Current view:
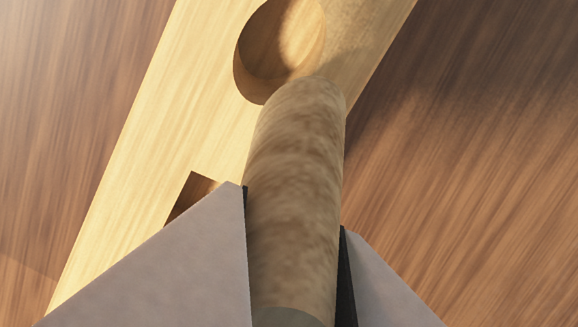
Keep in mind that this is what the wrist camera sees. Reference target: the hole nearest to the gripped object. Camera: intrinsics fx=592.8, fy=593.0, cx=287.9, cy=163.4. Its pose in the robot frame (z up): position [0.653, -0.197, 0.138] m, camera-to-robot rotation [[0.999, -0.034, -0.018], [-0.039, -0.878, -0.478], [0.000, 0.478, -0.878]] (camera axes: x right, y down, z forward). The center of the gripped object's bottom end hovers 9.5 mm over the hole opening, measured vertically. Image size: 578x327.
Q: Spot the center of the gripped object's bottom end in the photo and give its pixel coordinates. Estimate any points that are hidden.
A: (298, 125)
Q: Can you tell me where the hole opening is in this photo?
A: (278, 51)
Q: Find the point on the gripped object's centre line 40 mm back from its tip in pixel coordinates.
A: (271, 302)
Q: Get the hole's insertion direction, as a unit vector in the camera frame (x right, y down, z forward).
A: [0.00, -0.48, 0.88]
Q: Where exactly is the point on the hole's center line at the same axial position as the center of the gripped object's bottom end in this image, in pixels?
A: (278, 67)
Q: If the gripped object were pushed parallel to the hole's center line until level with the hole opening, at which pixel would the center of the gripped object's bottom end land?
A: (298, 105)
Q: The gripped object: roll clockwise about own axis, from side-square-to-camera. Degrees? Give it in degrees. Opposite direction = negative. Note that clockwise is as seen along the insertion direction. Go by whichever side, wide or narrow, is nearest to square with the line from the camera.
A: 18.7
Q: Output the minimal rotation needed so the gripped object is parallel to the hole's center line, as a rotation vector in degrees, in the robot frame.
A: [-11, 7, 0]
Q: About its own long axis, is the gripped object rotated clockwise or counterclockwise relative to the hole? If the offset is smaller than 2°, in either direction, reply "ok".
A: ok
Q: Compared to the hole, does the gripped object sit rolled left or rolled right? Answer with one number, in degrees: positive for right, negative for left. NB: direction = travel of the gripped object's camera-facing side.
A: -1.4
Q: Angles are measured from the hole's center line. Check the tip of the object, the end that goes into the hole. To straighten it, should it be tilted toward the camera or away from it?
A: Away from it
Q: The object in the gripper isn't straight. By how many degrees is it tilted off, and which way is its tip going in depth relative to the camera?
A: 11.2°, tip toward the camera
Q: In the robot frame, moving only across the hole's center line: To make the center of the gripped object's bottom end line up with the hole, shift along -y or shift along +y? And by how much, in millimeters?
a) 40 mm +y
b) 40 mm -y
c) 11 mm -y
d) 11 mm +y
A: d
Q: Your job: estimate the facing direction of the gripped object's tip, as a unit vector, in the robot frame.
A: [0.11, 0.19, -0.98]
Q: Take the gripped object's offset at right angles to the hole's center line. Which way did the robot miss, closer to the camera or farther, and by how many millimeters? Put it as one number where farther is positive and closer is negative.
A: +11 mm
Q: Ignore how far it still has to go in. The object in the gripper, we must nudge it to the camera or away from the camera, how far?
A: To the camera, 11 mm.
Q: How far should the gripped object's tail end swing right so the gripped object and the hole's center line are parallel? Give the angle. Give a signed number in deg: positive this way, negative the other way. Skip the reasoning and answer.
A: 6.1
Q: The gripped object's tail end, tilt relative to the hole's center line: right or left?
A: Left
